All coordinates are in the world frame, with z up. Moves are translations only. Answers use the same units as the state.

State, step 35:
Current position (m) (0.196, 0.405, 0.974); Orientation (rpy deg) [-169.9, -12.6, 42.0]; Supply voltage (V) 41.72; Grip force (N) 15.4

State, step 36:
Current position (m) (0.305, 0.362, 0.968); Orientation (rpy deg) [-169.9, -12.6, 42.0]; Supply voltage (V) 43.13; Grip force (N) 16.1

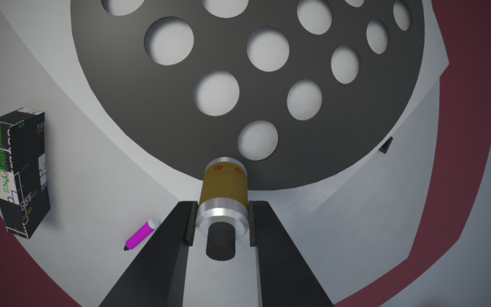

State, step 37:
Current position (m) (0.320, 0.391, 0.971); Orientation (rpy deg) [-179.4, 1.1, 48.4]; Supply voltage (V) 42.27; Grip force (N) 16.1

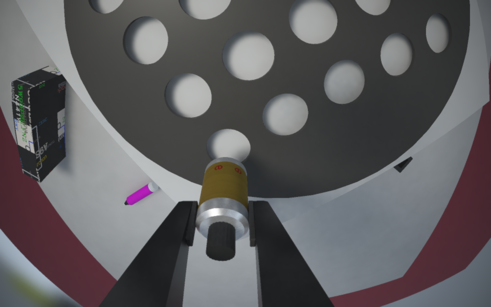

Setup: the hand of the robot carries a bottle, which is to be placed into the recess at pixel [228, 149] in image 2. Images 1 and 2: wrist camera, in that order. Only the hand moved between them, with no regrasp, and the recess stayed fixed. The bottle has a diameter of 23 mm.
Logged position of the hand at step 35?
(0.196, 0.405, 0.974)
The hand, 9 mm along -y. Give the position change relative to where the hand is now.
(0.000, -0.009, 0.000)
